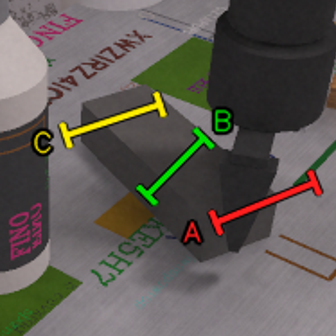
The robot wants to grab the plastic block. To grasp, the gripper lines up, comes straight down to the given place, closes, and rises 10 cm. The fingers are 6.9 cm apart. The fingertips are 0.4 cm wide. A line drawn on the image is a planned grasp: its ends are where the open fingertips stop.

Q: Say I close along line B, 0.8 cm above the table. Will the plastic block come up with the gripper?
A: No
